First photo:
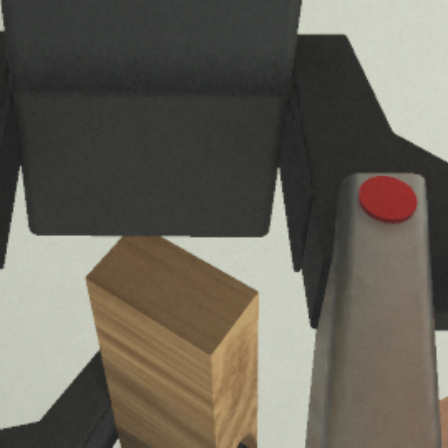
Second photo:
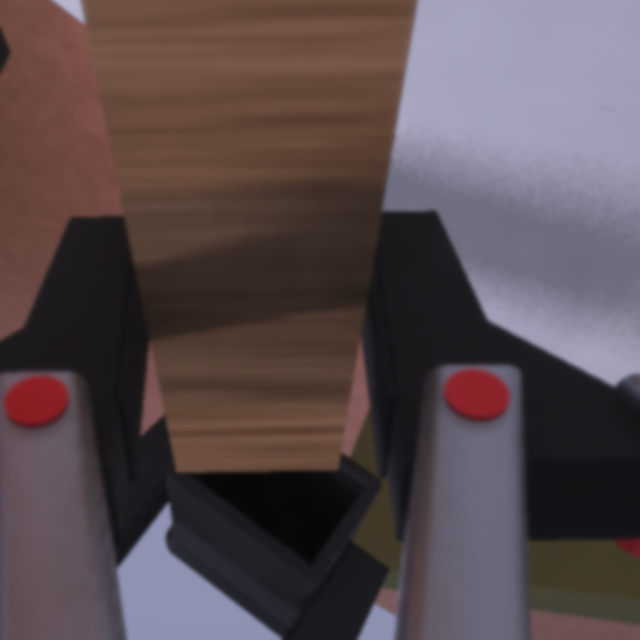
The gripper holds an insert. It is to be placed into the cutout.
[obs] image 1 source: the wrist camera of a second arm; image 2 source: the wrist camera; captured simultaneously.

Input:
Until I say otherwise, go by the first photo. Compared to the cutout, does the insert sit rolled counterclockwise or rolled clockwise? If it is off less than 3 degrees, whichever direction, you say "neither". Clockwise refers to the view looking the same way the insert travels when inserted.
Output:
counterclockwise
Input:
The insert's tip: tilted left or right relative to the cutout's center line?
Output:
left
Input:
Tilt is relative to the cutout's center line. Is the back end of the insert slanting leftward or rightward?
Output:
It slants rightward.
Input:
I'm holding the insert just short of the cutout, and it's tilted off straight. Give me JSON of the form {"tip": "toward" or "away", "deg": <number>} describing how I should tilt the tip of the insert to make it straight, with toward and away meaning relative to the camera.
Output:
{"tip": "away", "deg": 1.8}
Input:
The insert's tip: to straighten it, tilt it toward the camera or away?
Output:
Away, by 1.8°.
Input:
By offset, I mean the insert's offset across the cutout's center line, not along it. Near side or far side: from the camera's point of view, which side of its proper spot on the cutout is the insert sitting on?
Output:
Near side
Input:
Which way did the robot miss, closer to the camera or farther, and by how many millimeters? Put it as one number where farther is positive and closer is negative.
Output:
-1.4 mm
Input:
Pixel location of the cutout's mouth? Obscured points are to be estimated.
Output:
[149, 176]
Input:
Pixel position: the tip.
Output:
[170, 284]
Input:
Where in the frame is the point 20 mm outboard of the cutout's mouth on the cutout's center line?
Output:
[148, 281]
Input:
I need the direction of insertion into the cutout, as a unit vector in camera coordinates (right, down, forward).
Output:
[0.01, -0.77, -0.64]
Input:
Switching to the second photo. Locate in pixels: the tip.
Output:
[256, 429]
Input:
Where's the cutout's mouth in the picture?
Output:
[273, 476]
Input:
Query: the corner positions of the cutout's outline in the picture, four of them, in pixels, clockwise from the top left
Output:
[237, 394], [365, 485], [311, 564], [180, 467]
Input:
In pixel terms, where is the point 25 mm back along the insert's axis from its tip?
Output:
[255, 334]
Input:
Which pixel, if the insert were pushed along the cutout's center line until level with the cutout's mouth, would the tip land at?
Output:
[251, 472]
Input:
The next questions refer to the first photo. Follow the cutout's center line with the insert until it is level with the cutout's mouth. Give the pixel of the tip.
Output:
[174, 185]
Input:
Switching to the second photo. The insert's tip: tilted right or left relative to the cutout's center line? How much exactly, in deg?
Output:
3.4 degrees right
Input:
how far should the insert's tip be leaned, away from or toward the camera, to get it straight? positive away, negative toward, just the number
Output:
+3.5°
